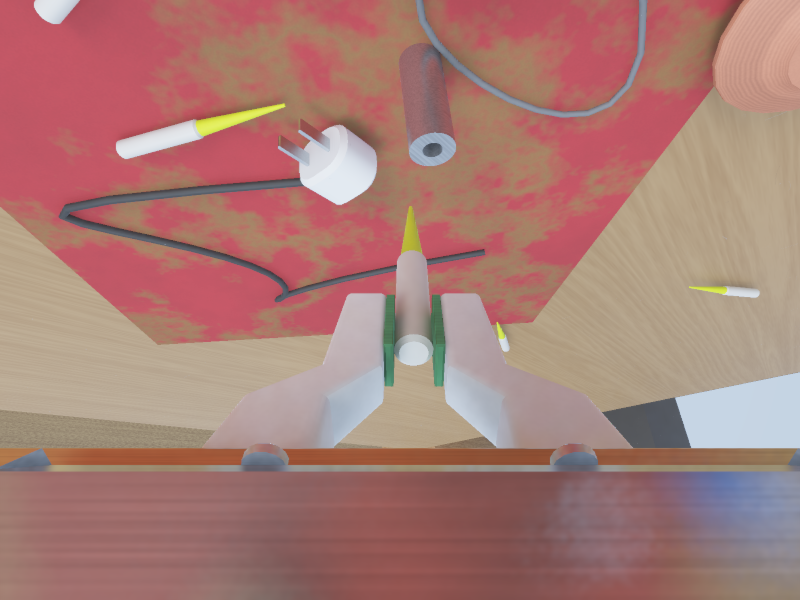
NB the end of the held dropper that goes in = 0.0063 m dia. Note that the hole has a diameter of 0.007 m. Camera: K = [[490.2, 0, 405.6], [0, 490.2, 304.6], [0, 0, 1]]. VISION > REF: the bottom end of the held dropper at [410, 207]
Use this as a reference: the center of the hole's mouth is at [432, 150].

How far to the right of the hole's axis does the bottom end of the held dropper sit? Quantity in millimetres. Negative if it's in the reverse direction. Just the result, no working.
-10

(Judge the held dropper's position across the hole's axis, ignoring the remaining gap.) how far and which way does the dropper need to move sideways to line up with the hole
10 mm right

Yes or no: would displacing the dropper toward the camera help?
No

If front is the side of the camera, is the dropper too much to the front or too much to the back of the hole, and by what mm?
Too much to the front, 1 mm.

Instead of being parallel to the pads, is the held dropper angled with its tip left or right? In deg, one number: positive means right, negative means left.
0

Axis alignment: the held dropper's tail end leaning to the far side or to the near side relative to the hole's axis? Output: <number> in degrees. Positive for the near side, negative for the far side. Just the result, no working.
33
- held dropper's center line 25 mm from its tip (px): [411, 241]
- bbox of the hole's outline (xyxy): [422, 142, 442, 157]
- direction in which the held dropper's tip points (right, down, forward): [0.00, -0.54, 0.84]
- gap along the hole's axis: 23 mm
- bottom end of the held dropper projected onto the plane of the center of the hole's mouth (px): [404, 151]
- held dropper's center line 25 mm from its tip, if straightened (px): [418, 276]
